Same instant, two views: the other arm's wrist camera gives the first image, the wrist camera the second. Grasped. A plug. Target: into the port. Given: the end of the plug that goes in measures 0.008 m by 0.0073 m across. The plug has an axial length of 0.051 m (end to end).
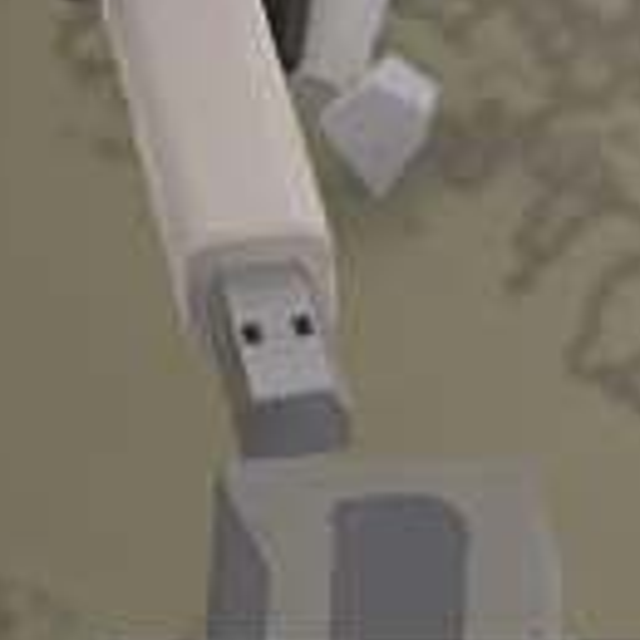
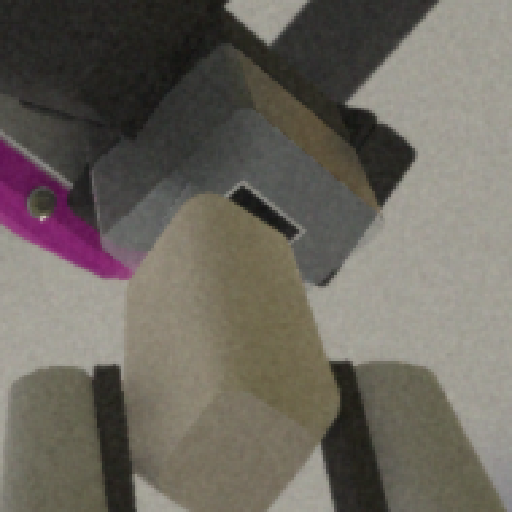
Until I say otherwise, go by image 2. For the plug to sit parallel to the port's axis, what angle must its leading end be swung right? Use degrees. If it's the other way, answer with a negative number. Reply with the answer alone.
-1

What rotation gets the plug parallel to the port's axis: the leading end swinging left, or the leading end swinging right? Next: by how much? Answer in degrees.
Left, 1°

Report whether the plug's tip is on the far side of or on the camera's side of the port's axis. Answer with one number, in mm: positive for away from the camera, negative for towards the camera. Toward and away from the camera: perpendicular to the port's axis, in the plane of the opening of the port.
-6.2

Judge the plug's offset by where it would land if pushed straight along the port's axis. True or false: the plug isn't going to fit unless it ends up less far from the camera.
False

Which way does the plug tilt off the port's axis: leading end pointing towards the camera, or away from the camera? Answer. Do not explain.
Away

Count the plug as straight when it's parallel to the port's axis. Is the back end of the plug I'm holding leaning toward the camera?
Yes.

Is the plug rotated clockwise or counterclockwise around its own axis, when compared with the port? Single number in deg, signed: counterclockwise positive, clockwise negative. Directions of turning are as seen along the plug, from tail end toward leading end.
10

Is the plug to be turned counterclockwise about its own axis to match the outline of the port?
No
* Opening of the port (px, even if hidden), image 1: [397, 522]
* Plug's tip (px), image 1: [297, 426]
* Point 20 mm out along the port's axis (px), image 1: [408, 266]
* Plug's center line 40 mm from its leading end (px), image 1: [184, 18]
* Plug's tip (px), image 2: [201, 236]
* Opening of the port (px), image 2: [242, 233]
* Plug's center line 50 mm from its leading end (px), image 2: [233, 454]
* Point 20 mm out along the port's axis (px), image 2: [278, 358]
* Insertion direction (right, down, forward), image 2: [-0.01, -0.66, 0.75]
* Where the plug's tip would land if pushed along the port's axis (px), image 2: [191, 194]
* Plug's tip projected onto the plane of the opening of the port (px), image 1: [291, 522]

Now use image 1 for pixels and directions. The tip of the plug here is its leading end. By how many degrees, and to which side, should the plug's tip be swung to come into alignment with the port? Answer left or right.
15 degrees, left
